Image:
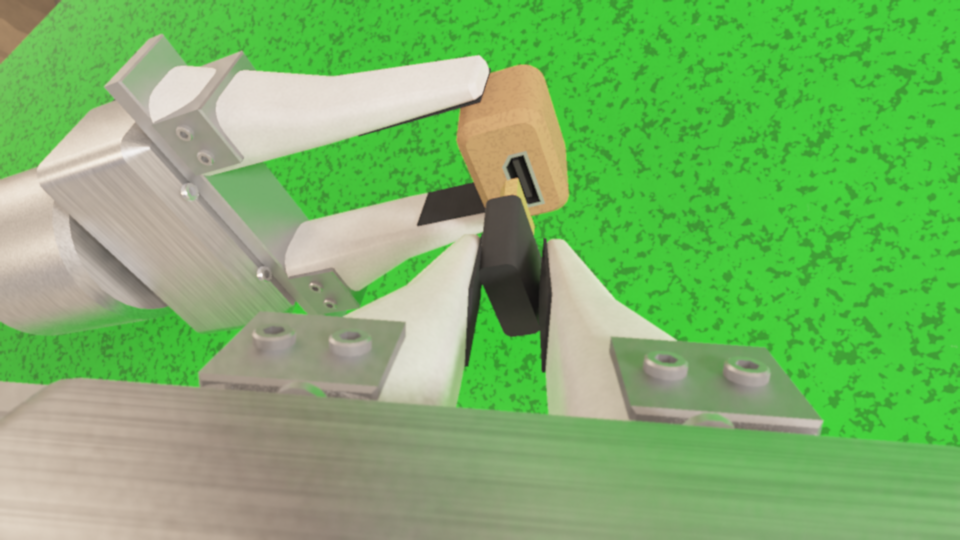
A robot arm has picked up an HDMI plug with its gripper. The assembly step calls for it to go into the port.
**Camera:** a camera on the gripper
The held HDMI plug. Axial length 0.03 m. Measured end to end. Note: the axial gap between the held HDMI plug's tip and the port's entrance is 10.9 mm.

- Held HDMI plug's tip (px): (516,204)
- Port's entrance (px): (522,181)
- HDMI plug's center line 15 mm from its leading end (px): (513,250)
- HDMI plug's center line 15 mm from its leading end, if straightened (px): (515,250)
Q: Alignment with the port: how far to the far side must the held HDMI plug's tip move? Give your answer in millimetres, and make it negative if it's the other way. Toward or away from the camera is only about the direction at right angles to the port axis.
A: 2
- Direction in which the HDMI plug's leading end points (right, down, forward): [0.09, -0.71, 0.70]
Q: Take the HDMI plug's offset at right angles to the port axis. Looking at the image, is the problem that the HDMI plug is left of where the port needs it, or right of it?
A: It's left of it.
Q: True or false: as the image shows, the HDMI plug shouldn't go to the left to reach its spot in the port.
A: True
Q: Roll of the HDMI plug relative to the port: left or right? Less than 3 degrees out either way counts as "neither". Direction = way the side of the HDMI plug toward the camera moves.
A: neither
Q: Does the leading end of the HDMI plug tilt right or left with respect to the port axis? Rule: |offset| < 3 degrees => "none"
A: none
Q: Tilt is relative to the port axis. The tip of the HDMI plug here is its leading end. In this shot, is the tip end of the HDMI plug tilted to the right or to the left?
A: It's tilted to the right.
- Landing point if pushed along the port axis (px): (516,173)
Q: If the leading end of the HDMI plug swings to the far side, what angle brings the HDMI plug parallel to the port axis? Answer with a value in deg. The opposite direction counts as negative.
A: 0
